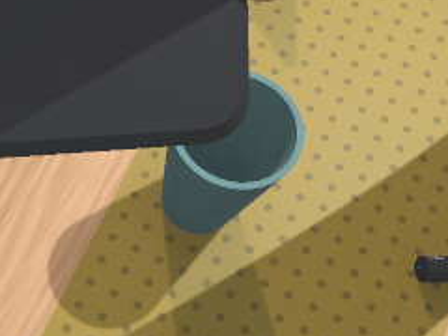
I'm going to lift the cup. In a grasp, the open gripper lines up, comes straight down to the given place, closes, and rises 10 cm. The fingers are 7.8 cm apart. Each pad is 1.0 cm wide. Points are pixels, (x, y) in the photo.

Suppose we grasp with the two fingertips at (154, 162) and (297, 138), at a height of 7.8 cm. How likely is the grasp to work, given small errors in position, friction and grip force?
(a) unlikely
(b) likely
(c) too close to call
b
